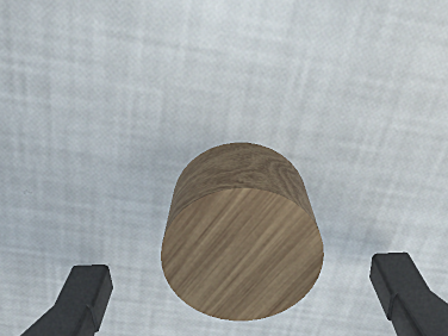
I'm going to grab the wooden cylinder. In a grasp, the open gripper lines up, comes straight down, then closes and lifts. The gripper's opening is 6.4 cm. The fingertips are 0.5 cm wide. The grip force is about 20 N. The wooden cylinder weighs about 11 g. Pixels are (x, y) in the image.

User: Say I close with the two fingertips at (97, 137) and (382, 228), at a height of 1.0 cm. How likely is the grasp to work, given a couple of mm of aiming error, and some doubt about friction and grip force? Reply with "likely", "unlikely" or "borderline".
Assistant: borderline
